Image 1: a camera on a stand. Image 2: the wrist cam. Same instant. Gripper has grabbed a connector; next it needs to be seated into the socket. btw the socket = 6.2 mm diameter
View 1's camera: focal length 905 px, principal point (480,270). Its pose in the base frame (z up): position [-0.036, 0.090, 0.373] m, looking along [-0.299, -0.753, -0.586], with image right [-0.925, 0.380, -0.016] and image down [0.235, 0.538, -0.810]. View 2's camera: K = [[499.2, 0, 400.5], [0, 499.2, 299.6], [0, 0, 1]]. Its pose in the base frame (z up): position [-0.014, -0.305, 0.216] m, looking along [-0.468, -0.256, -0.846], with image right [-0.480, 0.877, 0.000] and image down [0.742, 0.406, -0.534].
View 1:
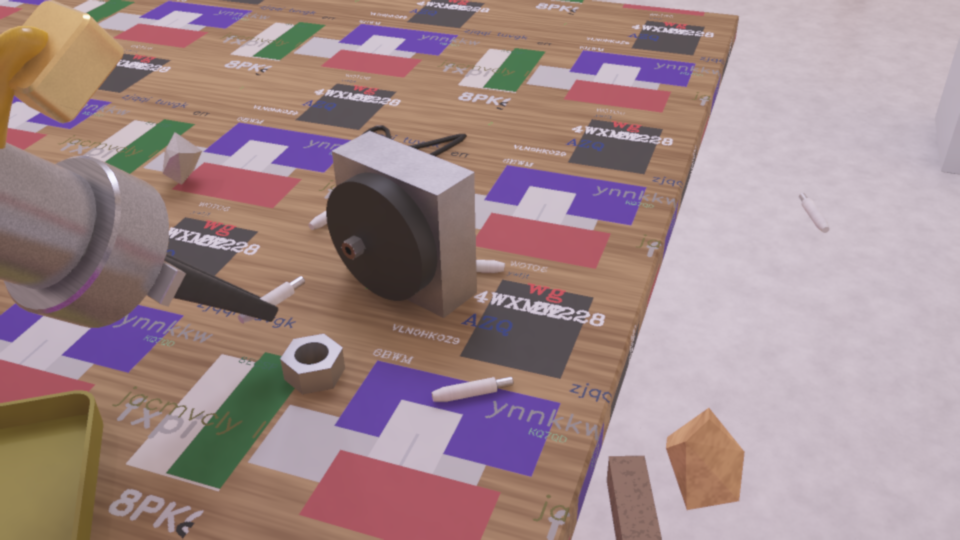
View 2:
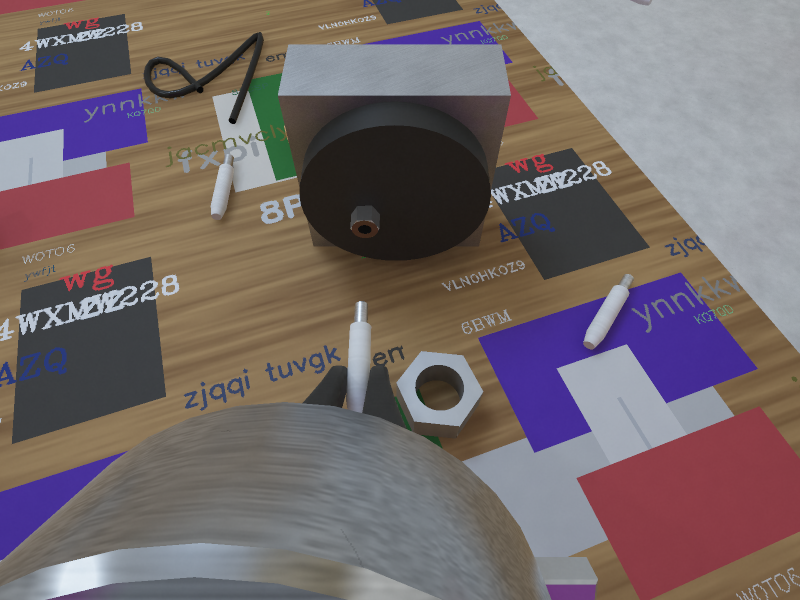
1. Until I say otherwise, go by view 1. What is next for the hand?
It's lined up and straight, so guide it straight in.
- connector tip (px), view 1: (302,279)
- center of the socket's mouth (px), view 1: (348,250)
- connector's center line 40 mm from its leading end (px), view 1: (252,311)
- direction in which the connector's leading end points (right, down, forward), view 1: [0.62, -0.47, 0.62]
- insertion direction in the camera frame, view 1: [0.63, -0.46, 0.62]
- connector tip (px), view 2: (361,303)
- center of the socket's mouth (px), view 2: (364,229)
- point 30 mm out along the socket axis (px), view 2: (362,284)
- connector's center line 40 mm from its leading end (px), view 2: (357,395)
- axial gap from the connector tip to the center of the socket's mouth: 39.2 mm
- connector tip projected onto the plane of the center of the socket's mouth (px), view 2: (365,229)
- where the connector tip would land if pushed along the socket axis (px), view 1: (348,251)
